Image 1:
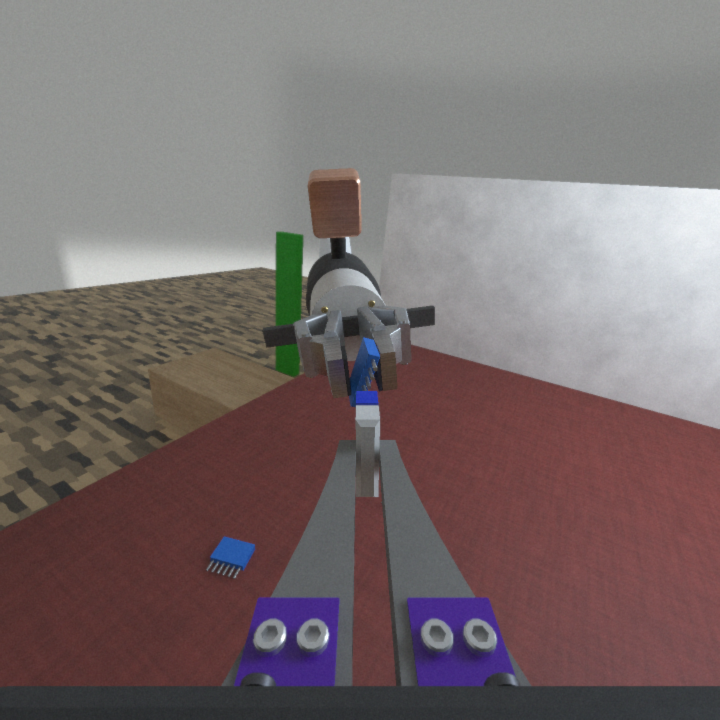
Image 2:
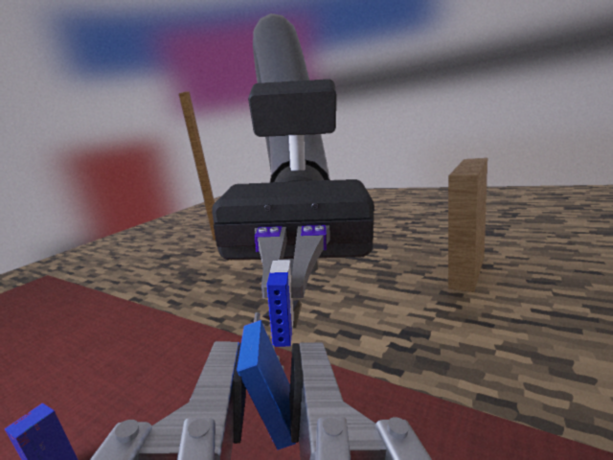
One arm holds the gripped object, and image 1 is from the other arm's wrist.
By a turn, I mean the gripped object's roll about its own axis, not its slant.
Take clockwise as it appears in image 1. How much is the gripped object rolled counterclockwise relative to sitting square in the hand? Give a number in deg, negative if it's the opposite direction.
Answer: -23
